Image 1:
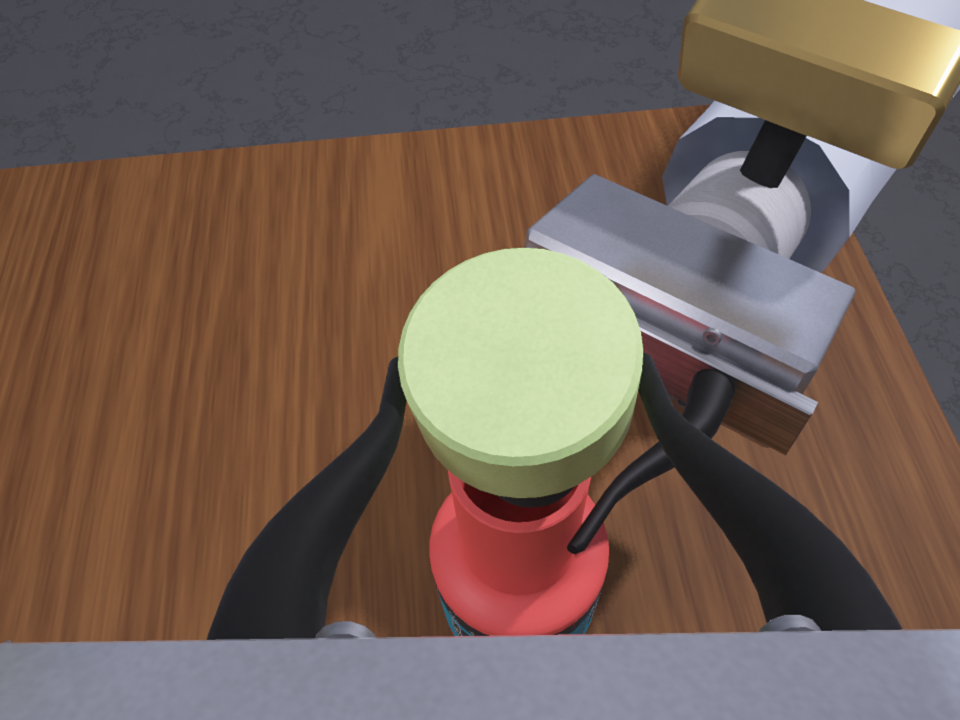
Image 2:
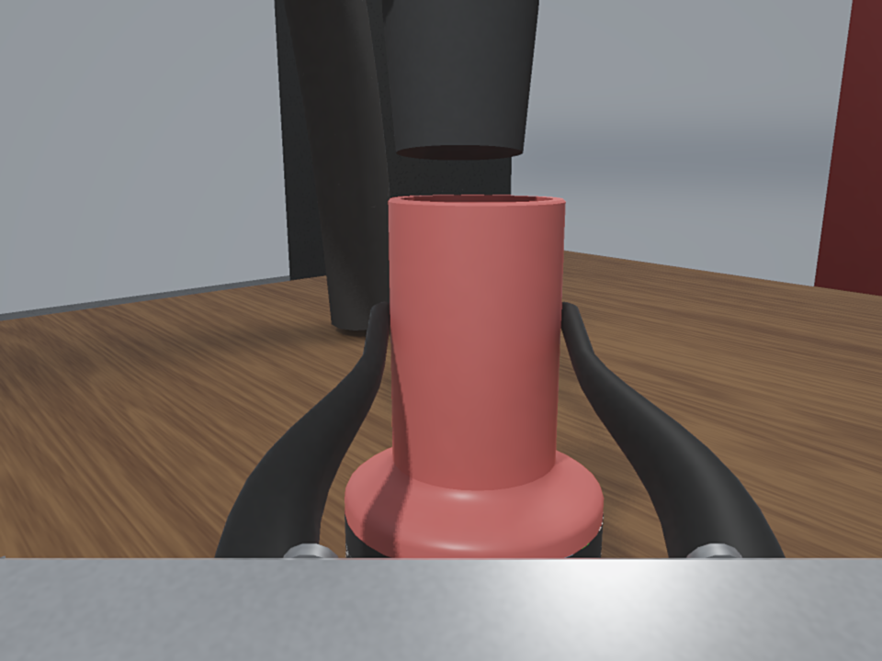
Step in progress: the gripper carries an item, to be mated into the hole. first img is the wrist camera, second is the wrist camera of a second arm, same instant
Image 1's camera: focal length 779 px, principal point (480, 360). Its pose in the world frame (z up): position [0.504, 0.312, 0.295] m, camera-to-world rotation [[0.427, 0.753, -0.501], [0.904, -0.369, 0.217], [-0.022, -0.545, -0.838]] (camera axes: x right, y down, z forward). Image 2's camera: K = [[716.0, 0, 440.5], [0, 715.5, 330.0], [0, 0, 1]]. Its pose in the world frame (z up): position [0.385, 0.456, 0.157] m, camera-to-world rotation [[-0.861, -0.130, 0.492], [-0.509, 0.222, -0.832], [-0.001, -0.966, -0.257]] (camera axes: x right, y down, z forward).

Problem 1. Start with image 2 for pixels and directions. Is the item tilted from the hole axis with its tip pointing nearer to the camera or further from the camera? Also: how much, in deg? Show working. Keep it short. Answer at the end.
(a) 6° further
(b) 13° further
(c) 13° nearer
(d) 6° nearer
Tip at (459, 153)
20 mm back along its center line: (460, 28)
If it were straight, that would be at (460, 25)
The difference has a component of 2.4 px further from the camera
At about 1.13 px/mm, that's 2.4 / 1.13 = 2.1 mm
Its tail end leans asin(2.1 / 20) = 6° that way, so its tip points nearer to the camera
Final answer: d
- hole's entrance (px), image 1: (519, 462)
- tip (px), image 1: (531, 455)
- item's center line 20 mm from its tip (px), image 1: (526, 416)
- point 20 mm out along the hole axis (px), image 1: (519, 418)
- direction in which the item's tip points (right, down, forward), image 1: [0.10, 0.45, 0.89]
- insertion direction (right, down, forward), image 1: [0.04, 0.52, 0.85]
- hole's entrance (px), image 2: (476, 198)
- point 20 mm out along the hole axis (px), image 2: (477, 74)
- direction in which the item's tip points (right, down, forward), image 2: [0.00, 0.99, 0.12]
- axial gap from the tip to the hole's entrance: 7.5 mm
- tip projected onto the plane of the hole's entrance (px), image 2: (459, 198)
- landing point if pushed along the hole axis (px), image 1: (530, 470)

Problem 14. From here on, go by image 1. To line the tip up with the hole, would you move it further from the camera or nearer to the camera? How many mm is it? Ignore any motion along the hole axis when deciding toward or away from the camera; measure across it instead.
1.6 mm further
